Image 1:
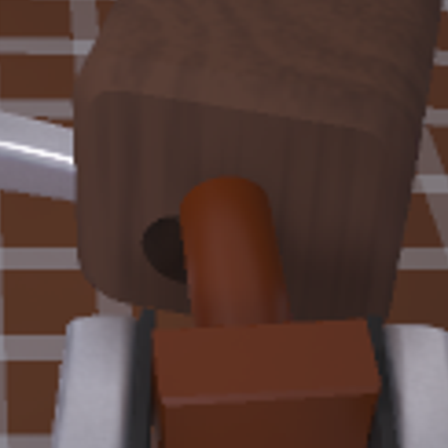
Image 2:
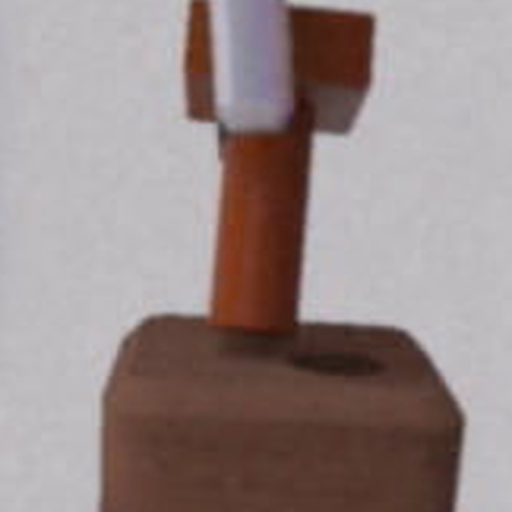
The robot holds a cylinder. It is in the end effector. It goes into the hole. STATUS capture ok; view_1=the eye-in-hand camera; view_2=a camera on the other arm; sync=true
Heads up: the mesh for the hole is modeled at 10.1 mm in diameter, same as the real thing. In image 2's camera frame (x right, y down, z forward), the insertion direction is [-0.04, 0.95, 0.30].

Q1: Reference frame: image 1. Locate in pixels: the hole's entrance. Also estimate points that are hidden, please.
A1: (187, 251)
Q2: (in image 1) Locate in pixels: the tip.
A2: (224, 210)
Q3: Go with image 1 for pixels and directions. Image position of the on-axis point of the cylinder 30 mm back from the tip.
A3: (261, 438)
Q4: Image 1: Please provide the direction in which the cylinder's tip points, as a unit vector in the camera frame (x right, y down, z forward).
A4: [-0.11, -0.69, 0.72]
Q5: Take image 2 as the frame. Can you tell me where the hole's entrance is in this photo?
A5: (336, 363)
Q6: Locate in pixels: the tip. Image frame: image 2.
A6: (252, 331)
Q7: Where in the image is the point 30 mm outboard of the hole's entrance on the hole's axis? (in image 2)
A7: (356, 64)
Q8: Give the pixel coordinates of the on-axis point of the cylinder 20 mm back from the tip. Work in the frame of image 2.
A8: (269, 144)
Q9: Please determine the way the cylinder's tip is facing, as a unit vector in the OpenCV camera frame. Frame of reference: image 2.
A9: [-0.09, 1.00, -0.01]
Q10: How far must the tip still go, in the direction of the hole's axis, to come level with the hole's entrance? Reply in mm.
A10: 1.9 mm
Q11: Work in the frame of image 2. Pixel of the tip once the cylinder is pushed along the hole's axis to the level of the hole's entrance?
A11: (251, 349)
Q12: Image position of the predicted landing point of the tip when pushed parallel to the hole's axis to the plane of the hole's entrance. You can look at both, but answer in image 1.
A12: (228, 198)
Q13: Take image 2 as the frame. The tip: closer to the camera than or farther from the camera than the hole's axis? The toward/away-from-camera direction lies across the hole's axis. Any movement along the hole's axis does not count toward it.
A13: farther
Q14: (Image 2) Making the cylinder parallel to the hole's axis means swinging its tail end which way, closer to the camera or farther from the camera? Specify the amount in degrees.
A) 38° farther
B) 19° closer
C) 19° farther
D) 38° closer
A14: B
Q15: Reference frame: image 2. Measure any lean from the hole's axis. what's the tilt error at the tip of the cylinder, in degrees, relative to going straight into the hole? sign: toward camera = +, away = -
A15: +19°
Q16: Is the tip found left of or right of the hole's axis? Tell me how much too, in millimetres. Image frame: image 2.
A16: left, 8.8 mm
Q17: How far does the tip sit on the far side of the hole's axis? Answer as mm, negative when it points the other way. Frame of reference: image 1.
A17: -9.2
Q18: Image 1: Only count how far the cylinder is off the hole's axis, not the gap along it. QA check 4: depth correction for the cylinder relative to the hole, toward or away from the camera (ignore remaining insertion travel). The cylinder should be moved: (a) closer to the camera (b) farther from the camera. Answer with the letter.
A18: b
